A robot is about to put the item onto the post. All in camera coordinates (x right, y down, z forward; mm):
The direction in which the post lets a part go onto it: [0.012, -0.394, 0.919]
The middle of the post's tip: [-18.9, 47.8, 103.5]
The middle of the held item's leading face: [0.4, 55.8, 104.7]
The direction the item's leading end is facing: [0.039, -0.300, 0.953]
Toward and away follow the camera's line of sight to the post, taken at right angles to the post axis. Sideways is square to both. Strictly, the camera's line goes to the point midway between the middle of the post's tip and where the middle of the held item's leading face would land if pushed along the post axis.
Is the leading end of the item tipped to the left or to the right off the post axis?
right

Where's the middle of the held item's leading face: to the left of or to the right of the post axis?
right

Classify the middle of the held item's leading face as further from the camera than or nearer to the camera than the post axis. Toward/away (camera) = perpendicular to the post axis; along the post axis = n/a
further

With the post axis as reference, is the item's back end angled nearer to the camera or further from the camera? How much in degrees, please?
nearer, 6°
